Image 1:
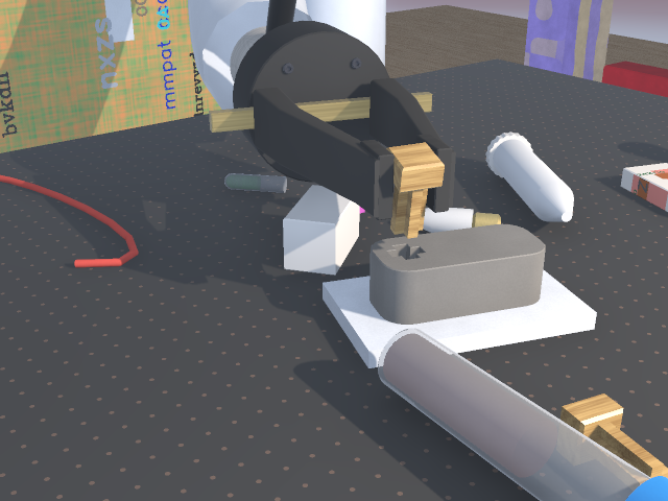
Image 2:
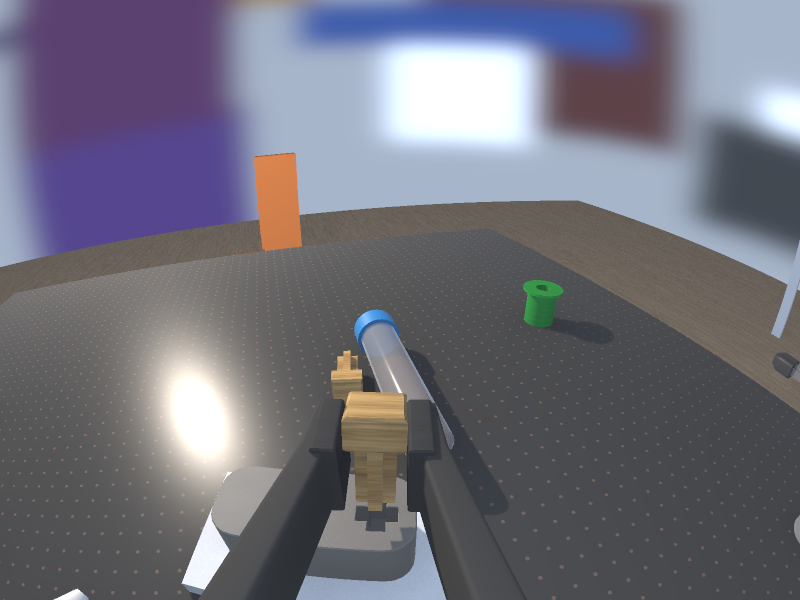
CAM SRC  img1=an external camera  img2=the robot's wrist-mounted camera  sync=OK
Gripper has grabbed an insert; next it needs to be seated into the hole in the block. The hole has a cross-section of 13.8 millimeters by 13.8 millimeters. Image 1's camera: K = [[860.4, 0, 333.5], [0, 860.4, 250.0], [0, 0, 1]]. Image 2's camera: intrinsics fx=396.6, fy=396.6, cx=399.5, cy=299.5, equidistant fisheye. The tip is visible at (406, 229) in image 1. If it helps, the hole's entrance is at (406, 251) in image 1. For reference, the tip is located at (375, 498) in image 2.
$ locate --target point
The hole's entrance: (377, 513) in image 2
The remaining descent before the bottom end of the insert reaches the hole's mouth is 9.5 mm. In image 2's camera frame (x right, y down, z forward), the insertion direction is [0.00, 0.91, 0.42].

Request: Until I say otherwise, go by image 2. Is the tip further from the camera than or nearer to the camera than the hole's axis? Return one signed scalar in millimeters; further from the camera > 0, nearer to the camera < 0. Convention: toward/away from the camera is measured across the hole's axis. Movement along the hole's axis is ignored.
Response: -0.3

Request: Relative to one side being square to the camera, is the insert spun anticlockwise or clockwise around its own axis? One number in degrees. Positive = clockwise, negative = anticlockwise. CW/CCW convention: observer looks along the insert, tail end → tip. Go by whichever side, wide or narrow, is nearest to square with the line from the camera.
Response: 3

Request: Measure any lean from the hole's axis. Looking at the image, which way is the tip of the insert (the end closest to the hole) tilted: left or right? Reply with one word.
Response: left

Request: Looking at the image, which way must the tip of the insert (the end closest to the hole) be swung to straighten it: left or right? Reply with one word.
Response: right

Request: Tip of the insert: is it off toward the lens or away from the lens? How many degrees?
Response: Toward the lens, 12°
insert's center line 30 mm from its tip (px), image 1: (413, 163)
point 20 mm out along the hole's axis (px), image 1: (407, 204)
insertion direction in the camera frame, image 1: [0.00, 0.91, 0.42]
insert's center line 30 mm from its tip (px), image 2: (376, 416)
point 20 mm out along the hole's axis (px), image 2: (374, 476)
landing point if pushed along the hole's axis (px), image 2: (377, 514)
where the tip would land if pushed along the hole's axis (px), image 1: (405, 251)

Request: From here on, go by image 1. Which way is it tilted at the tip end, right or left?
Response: left

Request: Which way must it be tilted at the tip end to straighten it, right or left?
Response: right
